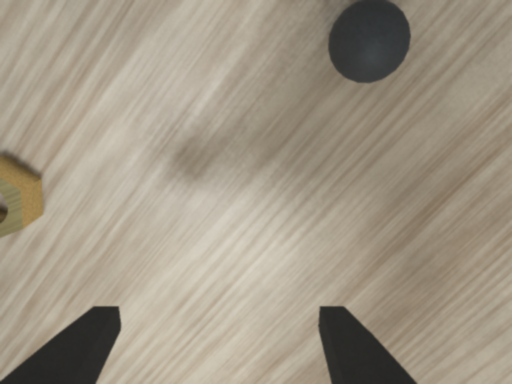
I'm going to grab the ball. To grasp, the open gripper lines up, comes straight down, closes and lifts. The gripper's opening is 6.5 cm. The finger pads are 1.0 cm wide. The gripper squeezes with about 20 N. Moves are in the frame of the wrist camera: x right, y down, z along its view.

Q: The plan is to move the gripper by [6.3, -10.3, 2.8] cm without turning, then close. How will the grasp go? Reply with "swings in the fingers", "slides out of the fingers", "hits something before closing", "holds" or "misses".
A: misses
